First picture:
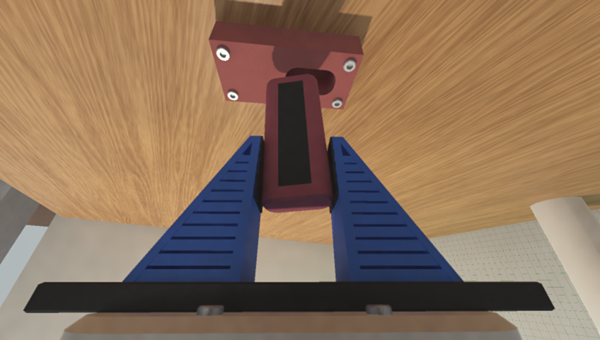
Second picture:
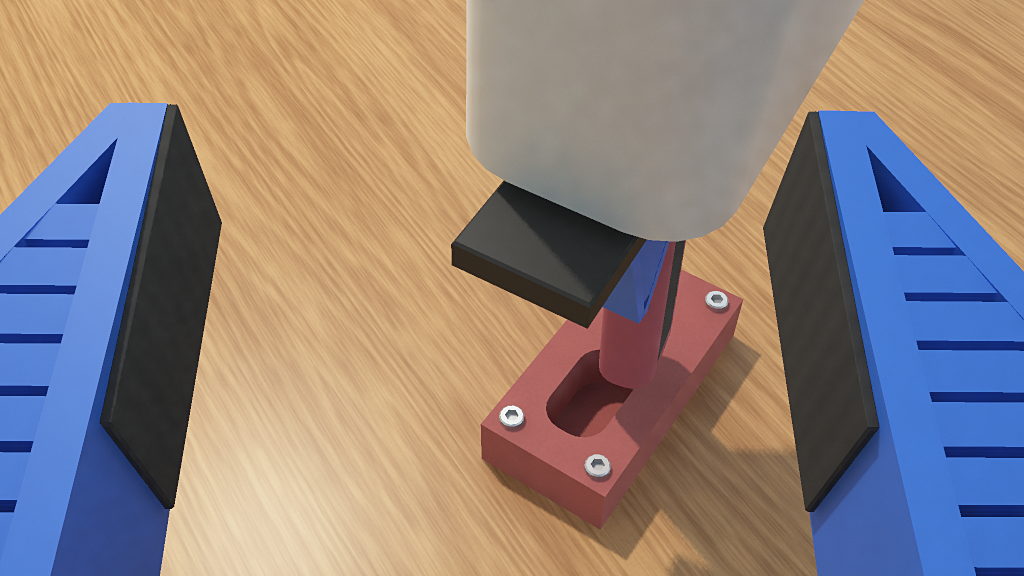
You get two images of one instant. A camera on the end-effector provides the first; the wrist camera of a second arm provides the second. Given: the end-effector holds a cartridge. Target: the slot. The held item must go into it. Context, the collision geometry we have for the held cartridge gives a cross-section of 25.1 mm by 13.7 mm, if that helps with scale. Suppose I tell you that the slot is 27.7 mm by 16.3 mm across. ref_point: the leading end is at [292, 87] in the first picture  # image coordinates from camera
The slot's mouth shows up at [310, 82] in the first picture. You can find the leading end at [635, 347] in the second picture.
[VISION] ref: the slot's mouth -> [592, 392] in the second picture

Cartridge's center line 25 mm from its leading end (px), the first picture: [294, 125]
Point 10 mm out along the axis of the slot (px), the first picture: [310, 95]
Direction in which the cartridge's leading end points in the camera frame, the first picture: [-0.05, -0.87, 0.48]
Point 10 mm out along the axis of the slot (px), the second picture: [595, 368]
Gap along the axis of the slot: 11.7 mm
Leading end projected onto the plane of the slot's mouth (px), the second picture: [630, 375]
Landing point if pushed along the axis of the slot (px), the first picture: [292, 72]

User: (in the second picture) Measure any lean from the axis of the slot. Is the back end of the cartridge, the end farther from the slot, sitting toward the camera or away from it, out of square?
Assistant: Toward the camera

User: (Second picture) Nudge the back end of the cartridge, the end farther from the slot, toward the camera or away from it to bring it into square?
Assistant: Away from it

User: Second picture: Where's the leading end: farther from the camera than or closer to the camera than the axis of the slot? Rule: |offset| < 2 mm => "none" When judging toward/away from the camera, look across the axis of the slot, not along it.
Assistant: Farther

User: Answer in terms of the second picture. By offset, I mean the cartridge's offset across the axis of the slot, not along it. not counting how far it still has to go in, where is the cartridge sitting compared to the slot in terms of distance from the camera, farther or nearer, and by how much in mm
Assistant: farther, 6.9 mm

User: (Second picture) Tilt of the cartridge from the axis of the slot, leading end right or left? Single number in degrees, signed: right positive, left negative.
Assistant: 1

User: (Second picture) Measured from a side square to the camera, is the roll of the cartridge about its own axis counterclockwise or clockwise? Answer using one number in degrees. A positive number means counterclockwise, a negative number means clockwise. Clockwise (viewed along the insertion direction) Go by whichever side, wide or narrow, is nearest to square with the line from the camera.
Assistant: -12

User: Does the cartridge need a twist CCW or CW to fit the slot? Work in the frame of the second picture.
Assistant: It needs a 12° twist CW.

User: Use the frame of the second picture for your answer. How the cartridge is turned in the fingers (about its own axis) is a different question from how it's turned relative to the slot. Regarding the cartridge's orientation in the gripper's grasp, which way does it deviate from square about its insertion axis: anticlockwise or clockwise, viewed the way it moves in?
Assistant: Anticlockwise

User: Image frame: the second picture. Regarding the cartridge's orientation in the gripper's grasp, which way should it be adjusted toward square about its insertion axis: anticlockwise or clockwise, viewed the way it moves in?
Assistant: Clockwise
